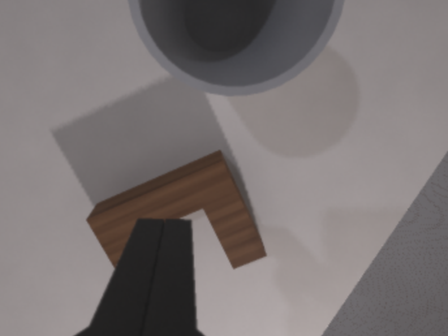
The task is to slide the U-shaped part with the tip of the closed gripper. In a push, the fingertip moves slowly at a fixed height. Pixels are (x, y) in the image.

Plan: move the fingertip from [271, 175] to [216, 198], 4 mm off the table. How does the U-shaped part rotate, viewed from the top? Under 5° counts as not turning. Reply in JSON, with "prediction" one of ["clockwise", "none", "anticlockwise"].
{"prediction": "none"}
